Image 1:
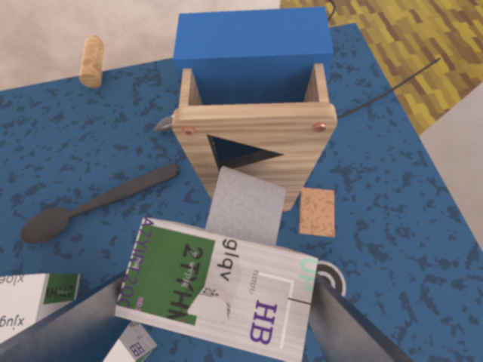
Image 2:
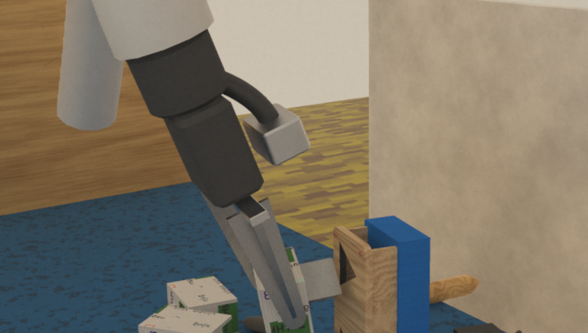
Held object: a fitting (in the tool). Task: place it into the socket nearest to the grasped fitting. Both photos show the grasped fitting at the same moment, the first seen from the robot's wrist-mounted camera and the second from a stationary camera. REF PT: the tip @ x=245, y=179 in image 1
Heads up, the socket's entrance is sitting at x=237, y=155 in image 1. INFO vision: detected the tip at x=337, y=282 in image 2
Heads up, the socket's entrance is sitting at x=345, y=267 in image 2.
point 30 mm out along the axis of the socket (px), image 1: x=236, y=230
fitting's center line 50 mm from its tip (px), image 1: x=216, y=303
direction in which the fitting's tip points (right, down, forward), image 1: [0.22, -0.95, 0.20]
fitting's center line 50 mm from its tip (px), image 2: x=266, y=297
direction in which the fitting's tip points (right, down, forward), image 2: [0.98, -0.19, 0.08]
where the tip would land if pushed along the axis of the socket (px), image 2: x=346, y=281
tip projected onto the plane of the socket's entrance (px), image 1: x=245, y=164
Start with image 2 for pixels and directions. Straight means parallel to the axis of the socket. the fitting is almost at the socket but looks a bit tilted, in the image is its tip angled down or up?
its tip is angled up.
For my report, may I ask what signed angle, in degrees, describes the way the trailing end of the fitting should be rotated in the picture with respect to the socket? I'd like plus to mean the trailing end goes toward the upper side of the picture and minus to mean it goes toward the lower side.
+3°
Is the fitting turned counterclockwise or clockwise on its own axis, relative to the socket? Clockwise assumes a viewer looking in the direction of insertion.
clockwise
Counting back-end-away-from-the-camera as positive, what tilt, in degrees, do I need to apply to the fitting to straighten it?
-16 degrees
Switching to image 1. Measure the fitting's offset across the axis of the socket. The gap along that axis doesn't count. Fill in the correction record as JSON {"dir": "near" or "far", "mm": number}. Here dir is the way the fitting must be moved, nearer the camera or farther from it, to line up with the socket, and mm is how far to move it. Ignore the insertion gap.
{"dir": "near", "mm": 8.7}
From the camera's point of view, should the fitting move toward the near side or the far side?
Toward the near side.
